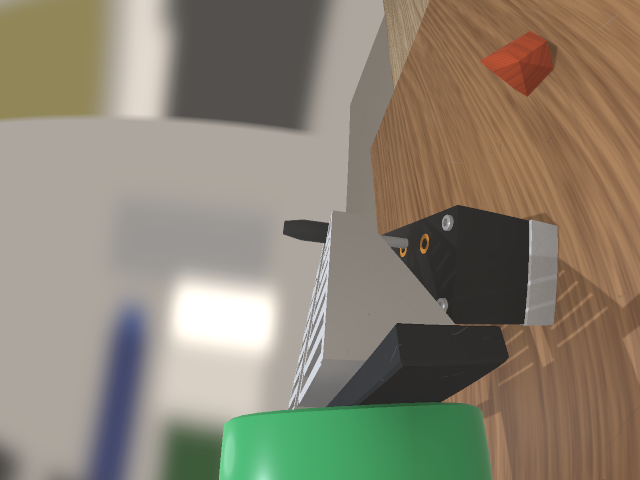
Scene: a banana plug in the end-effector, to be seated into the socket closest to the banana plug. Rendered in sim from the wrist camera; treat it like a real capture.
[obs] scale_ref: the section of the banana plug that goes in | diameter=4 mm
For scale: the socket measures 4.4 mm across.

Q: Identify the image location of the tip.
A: [407, 243]

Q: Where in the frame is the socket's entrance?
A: [424, 243]

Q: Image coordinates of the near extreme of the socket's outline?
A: [426, 244]

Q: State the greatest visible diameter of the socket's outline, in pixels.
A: 11 px

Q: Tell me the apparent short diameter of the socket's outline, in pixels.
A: 5 px

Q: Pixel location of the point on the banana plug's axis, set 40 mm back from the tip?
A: [308, 230]

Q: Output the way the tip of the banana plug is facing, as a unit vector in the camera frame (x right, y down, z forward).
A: [0.98, 0.13, 0.13]

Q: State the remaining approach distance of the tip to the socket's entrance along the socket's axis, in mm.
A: 7 mm

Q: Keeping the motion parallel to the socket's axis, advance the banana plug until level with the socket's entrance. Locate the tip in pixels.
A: [422, 245]

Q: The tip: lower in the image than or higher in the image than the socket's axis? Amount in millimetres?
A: Lower, 1 mm

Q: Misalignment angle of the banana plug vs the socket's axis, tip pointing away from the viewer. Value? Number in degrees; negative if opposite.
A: 0

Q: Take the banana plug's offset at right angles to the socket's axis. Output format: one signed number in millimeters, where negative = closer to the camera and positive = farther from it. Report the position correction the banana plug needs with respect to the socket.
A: -2

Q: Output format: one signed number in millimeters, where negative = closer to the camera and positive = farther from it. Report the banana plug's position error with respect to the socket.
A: 2

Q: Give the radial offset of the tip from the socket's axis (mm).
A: 2 mm
